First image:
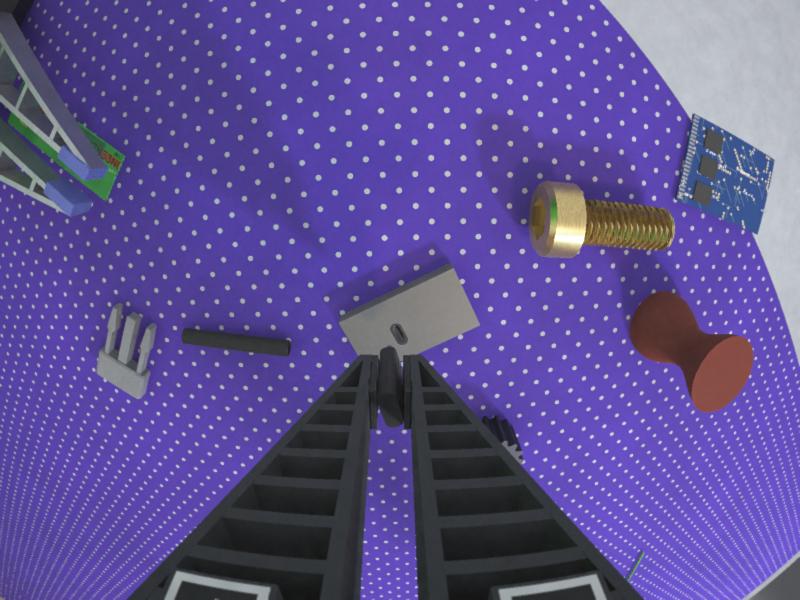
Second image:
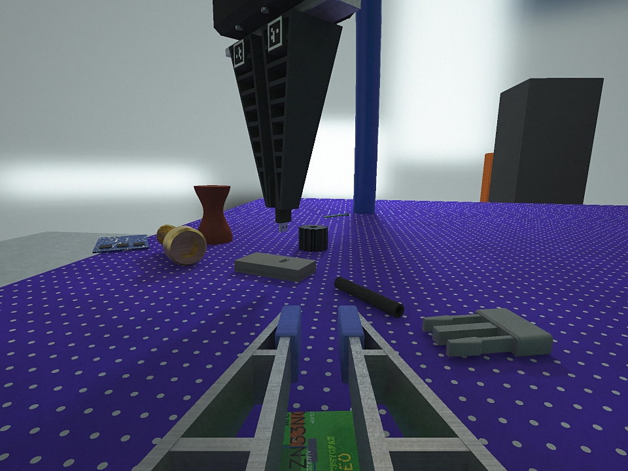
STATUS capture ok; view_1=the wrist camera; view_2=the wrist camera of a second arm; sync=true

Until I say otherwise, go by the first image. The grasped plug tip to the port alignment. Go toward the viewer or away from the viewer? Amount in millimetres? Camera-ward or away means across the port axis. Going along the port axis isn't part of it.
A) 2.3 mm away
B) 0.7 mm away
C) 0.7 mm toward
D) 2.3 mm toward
A
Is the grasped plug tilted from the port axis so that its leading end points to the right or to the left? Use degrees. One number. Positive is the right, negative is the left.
0
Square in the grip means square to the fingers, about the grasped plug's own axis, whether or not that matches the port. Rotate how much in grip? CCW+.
-15°
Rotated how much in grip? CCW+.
+15°
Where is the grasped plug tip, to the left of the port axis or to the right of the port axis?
Left
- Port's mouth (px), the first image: x=399, y=334
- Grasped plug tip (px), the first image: x=391, y=353
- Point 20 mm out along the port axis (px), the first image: x=399, y=354
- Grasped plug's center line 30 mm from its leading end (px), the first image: x=390, y=395
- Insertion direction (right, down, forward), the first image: [-0.01, -0.34, 0.94]
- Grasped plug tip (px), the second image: x=283, y=231
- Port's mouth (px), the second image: x=284, y=260
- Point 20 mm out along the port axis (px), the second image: x=283, y=235
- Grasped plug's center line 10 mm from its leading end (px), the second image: x=283, y=217
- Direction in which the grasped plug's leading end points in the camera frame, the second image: [-0.02, 0.98, 0.20]
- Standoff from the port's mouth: 23.6 mm
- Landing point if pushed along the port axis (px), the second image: x=283, y=262
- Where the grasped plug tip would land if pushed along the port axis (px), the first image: x=392, y=329
